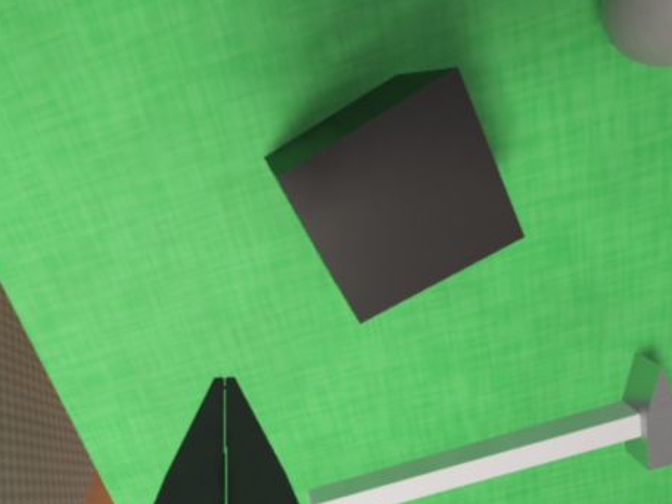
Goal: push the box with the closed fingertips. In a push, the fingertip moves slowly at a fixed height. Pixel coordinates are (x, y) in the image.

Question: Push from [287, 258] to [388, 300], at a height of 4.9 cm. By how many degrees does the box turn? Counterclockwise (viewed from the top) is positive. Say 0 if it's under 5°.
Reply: 24
